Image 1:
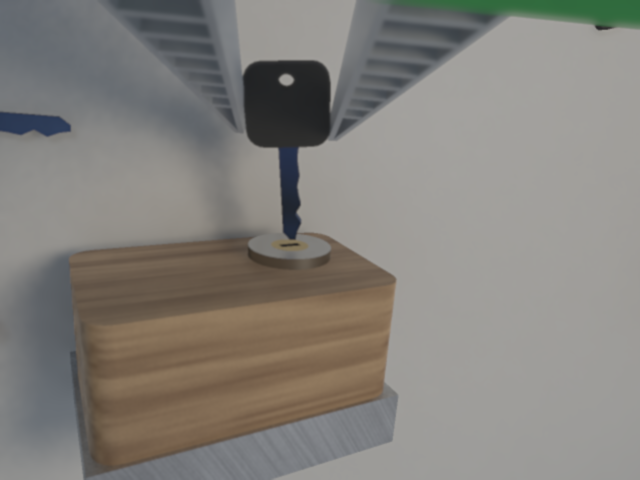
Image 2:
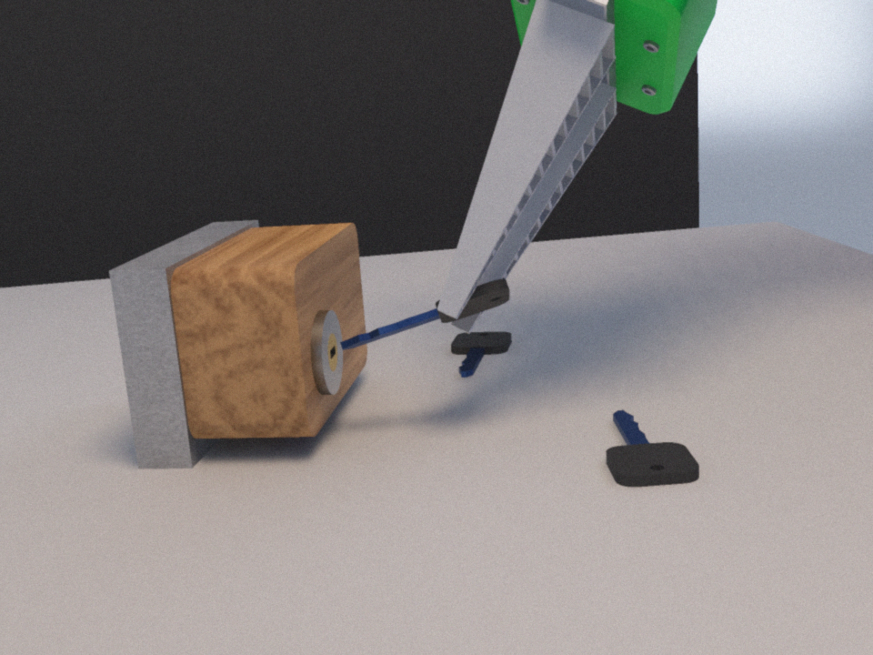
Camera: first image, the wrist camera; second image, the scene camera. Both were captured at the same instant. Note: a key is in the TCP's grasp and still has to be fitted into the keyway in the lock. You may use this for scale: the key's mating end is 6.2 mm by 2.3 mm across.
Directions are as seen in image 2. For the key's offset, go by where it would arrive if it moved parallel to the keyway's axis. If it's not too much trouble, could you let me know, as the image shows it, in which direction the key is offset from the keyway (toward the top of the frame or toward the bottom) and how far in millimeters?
Toward the top of the frame, 1.8 mm

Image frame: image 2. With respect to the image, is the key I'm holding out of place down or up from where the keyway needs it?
up

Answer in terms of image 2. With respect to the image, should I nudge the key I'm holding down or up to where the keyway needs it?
down

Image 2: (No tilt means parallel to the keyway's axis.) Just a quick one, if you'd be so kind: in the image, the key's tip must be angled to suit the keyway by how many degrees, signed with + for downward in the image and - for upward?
-17°

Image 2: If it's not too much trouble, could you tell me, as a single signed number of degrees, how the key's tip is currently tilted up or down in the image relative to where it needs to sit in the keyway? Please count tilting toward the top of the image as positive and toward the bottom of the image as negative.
-17°

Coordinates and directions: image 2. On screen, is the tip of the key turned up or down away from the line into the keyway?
down

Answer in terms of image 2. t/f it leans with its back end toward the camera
false

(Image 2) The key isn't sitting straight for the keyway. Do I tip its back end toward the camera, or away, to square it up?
Toward

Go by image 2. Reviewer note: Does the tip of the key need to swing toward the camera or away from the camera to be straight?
The tip needs to swing 8° away from the camera.
